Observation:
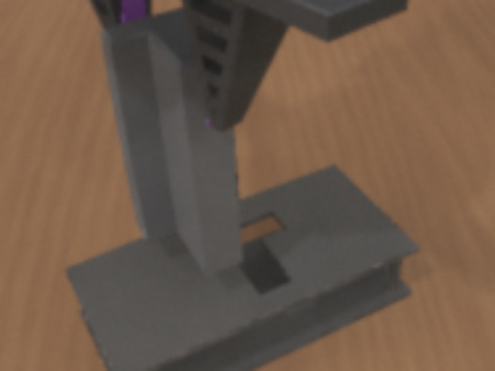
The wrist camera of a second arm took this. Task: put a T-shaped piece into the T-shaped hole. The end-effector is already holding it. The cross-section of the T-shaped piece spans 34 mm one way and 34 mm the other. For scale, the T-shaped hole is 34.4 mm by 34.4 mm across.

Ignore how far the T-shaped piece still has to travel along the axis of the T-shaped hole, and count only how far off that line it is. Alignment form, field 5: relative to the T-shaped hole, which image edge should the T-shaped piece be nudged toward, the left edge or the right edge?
Right edge
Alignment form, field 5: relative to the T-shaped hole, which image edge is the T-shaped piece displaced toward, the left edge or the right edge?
Left edge
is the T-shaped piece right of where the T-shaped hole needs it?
no
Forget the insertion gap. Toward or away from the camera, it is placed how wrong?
Too much toward the camera
